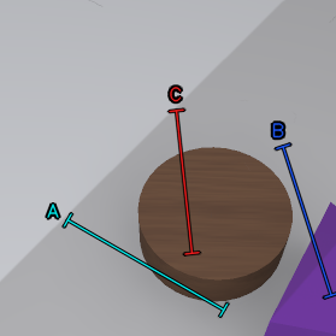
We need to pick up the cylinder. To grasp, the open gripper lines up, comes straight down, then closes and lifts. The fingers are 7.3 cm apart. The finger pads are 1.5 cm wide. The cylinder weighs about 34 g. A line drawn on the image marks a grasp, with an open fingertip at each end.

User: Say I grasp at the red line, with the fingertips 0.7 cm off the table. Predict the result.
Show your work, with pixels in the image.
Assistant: Open fingertips: [176, 110] and [192, 253]
Way in: a finger hits the cylinder at [211, 237].
Answer: A finger hits the cylinder on the way in.
